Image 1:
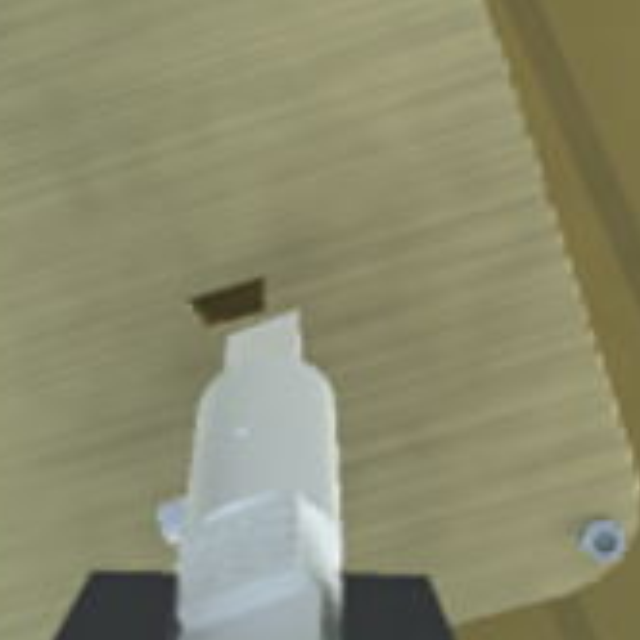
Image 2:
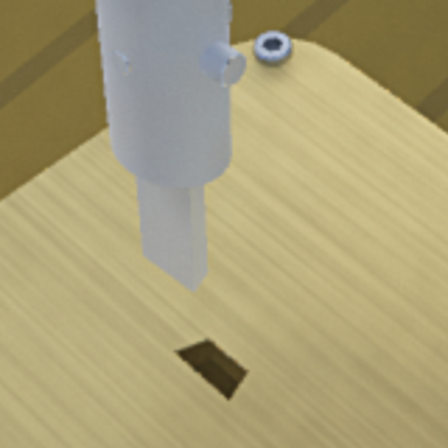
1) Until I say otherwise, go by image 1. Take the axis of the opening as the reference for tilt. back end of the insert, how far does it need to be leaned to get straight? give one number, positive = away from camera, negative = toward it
-5°

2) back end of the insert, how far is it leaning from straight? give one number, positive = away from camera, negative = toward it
+5°

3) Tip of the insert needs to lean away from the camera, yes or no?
Yes

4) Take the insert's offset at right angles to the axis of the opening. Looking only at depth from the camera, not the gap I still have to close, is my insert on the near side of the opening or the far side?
It's on the near side.

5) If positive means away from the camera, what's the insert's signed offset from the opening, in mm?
-1.6 mm

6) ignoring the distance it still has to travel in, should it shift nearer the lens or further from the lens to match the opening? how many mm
further from the lens, 1.6 mm

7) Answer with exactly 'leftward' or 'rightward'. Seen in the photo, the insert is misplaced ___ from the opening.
rightward

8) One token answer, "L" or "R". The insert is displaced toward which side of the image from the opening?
R

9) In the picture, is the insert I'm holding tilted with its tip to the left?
Yes

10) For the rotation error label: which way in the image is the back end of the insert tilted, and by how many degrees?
Right, 3°

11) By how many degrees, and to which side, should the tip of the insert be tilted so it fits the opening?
3° to the right
